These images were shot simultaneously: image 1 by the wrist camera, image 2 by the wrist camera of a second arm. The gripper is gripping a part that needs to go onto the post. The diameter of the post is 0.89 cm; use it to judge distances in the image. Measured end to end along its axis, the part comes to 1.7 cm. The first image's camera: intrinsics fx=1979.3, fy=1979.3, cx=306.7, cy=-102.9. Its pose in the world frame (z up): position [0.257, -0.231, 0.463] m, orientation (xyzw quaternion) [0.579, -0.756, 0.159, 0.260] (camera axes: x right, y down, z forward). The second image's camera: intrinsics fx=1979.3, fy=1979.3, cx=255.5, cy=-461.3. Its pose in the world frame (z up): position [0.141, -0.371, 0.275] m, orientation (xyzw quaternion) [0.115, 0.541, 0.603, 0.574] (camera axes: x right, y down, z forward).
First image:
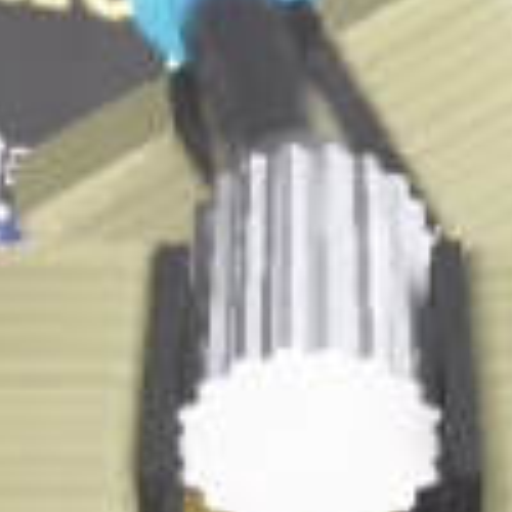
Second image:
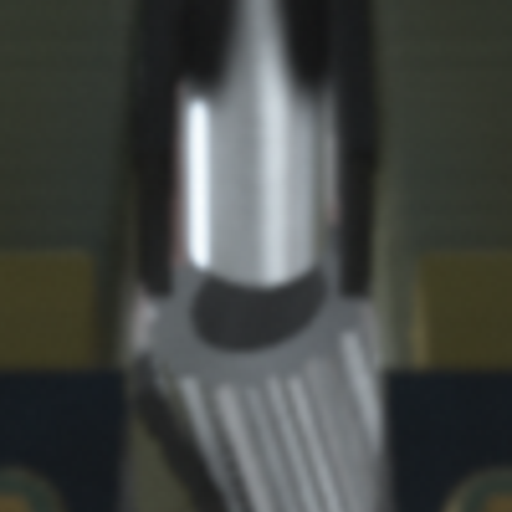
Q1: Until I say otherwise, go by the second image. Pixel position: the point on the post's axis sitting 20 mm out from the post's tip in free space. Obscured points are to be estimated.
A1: (260, 452)
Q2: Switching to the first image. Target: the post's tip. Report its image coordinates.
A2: (292, 190)
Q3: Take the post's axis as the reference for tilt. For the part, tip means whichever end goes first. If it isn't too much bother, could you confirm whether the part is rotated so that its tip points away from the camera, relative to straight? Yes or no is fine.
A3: No
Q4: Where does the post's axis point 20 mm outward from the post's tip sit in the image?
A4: (353, 364)
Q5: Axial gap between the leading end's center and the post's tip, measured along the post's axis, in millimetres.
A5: 6.0 mm
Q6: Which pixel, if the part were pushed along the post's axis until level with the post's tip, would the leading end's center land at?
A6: (292, 190)
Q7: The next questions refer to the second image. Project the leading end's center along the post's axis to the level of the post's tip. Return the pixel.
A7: (258, 229)
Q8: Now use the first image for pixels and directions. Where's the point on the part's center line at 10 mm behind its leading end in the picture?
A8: (309, 351)
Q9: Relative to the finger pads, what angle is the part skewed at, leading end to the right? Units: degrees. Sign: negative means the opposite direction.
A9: 0
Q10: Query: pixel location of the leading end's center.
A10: (308, 236)
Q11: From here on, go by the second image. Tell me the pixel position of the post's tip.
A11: (258, 229)
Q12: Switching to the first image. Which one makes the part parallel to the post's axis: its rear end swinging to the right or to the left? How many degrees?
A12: 13 degrees right
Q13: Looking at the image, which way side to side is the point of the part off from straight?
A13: Right
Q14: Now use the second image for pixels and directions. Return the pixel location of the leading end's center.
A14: (258, 299)
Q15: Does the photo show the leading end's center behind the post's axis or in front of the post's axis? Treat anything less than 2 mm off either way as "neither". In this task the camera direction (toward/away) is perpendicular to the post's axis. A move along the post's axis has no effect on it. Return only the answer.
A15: neither
